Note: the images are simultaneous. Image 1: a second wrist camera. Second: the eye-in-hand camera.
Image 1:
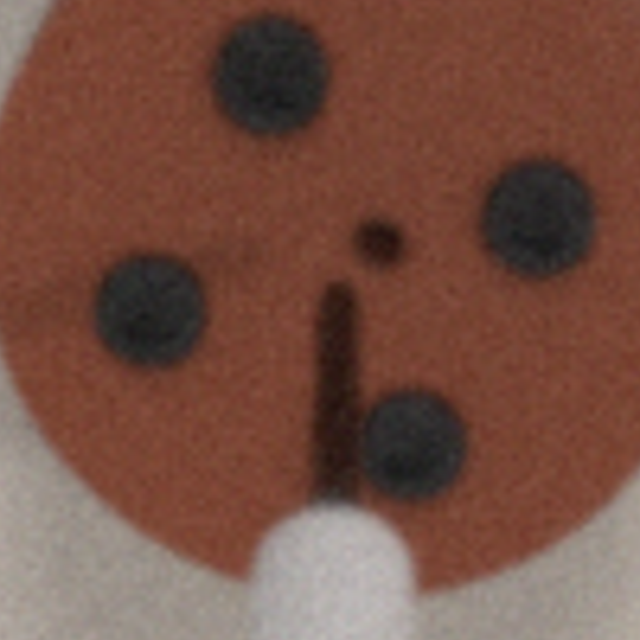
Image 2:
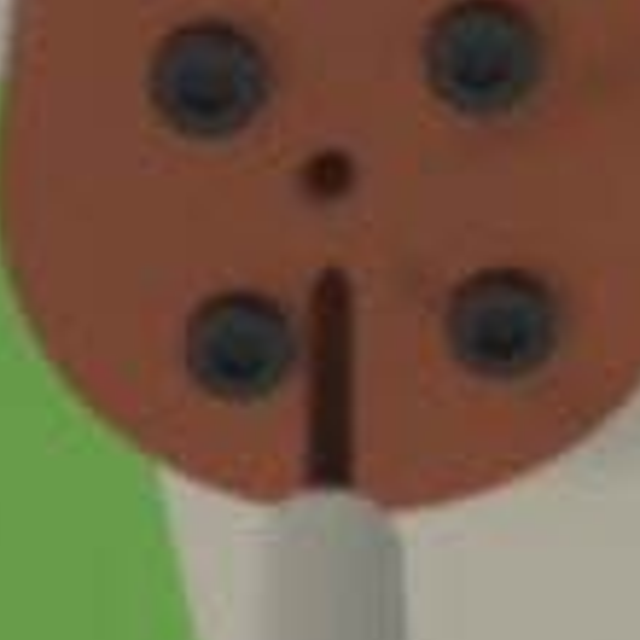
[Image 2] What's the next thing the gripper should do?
Tilt the grasped tool's rear end 5° farther from the camera, pivoting on its leading end. Shift the grasped tool 1 mm closer to the camera. Then push it straight in.

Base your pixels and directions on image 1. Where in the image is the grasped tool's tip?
(339, 279)

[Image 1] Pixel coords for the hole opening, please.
(376, 251)

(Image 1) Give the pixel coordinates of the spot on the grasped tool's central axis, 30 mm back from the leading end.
(332, 575)

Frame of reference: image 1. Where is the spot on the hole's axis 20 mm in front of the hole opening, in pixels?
(337, 416)

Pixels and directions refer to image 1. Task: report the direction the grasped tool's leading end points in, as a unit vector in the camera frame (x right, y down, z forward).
[0.00, -0.55, 0.83]

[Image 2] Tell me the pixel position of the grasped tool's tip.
(332, 264)

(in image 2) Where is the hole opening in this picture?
(331, 179)

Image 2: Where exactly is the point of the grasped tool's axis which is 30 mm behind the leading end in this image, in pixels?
(327, 555)

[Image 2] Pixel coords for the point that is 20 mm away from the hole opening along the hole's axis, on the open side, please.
(336, 387)

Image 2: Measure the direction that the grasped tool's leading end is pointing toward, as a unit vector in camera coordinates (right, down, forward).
[0.00, -0.55, 0.83]

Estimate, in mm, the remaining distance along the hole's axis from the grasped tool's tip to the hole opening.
6 mm

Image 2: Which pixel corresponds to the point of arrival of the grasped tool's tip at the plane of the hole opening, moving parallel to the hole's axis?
(331, 206)

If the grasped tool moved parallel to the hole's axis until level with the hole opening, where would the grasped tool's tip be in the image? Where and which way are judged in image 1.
(350, 234)

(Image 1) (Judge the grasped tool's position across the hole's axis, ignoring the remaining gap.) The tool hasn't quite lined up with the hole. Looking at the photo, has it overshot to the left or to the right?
It has overshot to the left.
